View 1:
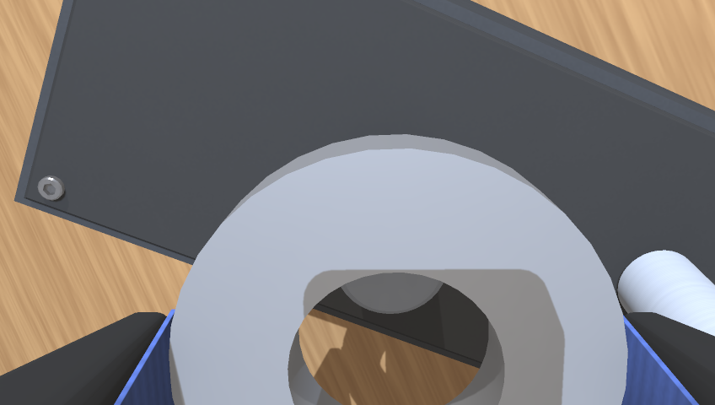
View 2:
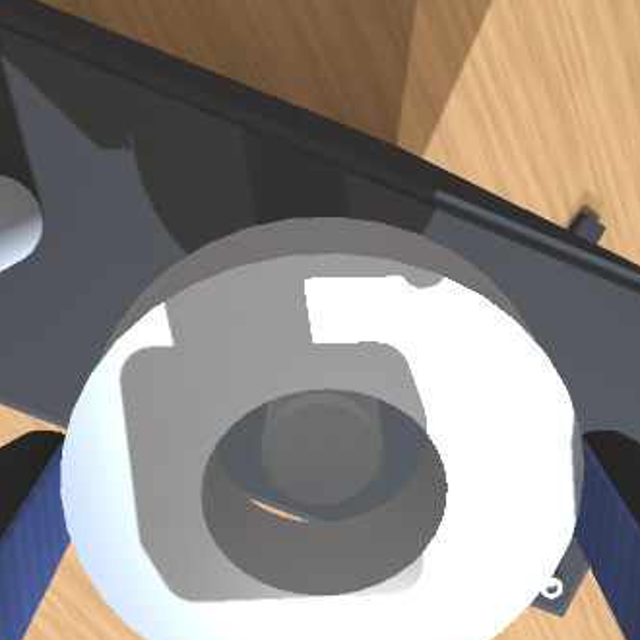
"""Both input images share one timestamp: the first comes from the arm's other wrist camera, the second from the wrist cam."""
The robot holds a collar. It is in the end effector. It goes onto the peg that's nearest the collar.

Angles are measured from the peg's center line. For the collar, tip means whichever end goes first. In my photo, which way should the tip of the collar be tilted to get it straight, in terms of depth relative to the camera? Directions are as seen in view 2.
Away from the camera
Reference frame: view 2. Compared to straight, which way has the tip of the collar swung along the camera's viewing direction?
Toward the camera
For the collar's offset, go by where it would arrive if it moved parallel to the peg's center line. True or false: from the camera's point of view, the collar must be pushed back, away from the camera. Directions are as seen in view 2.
True
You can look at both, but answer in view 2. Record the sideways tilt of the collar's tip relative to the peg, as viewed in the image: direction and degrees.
Left, 1.7°
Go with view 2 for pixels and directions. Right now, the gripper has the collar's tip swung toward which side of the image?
Left
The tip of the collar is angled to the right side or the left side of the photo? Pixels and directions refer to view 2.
It is angled to the left side.
